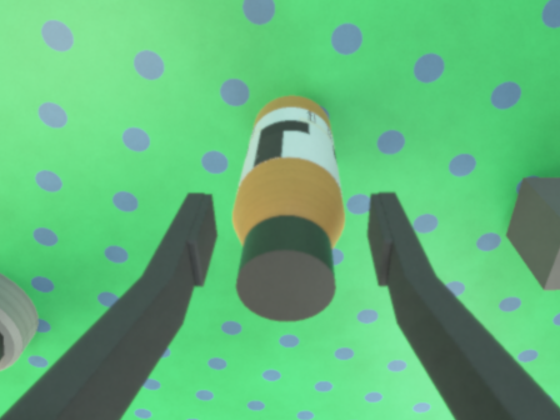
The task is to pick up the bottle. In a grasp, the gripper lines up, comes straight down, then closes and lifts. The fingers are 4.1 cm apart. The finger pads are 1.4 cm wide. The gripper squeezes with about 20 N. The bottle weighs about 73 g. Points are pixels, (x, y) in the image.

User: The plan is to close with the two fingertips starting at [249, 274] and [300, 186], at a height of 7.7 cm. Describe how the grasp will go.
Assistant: It's held firmly, and lifts cleanly.
